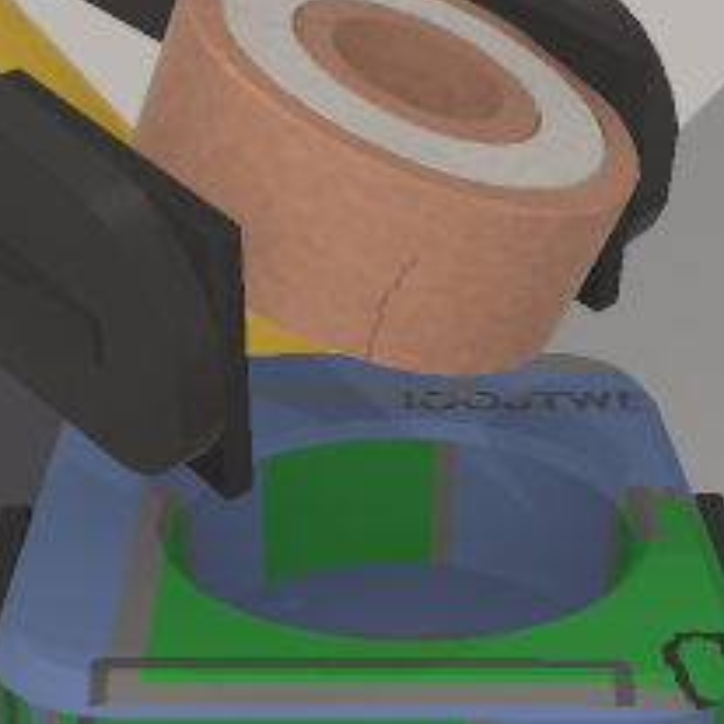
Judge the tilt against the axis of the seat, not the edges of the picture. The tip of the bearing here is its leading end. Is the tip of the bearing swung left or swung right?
It's swung left.
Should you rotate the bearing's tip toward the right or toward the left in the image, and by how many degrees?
Toward the right, 22°
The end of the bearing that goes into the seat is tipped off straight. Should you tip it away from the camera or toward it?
toward
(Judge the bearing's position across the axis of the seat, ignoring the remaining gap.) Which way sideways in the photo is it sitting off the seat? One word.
left
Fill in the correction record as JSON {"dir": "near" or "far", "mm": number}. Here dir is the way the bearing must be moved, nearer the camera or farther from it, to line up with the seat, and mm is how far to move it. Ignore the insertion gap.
{"dir": "near", "mm": 7.1}
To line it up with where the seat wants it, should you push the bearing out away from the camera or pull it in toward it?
Pull in
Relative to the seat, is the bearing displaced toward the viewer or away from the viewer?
Away from the viewer
